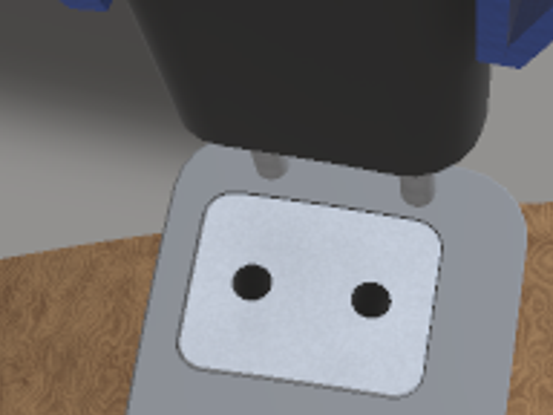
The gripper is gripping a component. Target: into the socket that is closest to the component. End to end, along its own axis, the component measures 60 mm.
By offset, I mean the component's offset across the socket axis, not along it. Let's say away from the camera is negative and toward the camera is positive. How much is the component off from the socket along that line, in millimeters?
-2.5 mm
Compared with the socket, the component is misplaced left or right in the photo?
Right
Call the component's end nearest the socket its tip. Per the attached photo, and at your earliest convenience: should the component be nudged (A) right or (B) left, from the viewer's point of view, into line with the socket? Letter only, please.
B
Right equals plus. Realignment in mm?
-2.2 mm
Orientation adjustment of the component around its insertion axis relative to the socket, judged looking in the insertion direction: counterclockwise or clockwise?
counterclockwise
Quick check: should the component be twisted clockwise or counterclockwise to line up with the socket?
counterclockwise
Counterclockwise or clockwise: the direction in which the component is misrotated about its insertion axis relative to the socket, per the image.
clockwise
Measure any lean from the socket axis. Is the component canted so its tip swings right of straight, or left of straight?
Right
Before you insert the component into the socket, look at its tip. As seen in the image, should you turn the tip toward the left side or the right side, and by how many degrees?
The left side, 10 degrees
